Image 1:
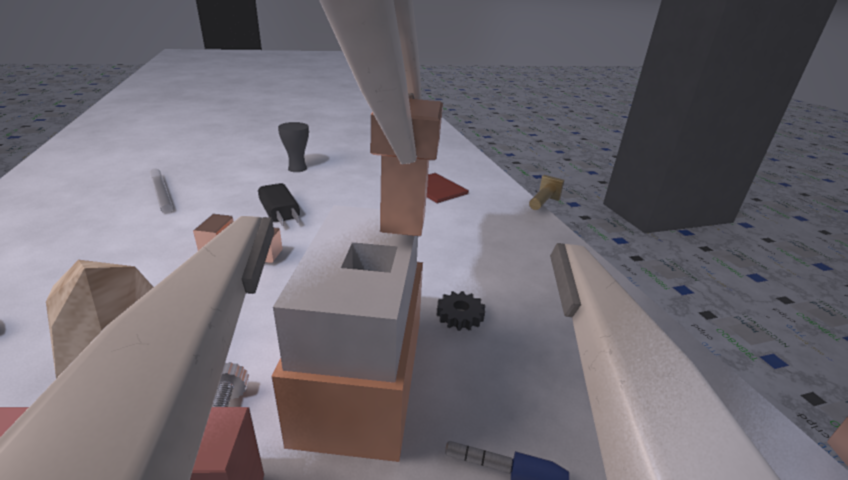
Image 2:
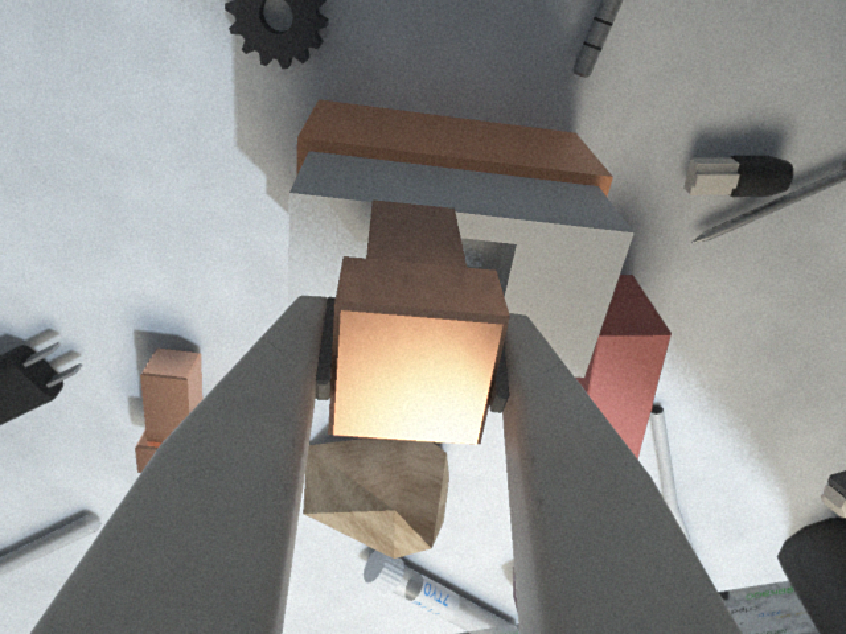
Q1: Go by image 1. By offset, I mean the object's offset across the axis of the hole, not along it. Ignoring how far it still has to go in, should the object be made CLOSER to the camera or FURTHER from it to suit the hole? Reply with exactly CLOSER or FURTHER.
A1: CLOSER

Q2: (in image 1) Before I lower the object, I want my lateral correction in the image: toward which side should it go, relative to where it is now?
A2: The left.

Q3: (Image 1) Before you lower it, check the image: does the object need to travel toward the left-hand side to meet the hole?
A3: Yes

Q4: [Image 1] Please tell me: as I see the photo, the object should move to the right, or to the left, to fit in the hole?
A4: To the left
